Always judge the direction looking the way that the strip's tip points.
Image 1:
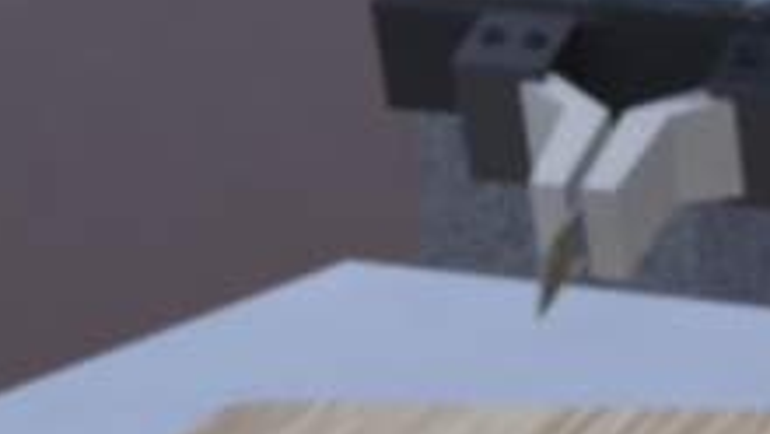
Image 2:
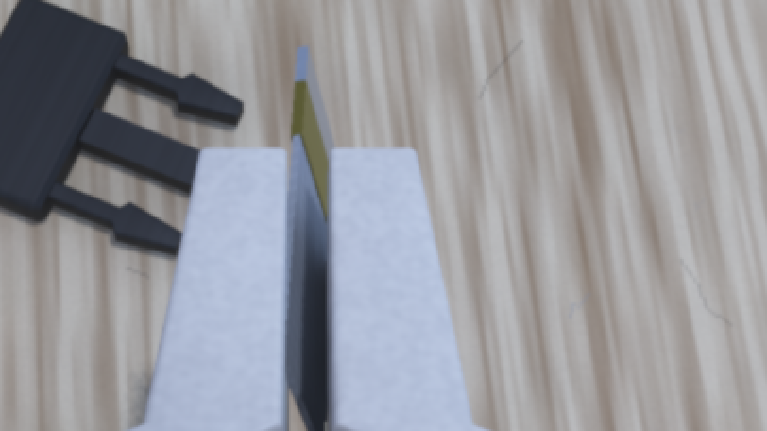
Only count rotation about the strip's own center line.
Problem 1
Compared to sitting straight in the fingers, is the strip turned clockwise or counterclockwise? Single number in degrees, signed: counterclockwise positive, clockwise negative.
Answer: 12

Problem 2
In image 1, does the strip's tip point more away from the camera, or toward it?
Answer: toward

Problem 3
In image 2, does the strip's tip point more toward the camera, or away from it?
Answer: away

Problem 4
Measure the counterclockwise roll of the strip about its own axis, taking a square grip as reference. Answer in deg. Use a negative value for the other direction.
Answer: 12
